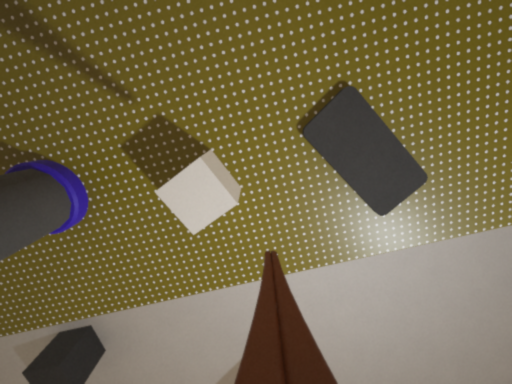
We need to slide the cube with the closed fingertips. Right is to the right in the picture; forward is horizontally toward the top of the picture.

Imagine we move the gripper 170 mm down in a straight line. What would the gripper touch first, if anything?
The table
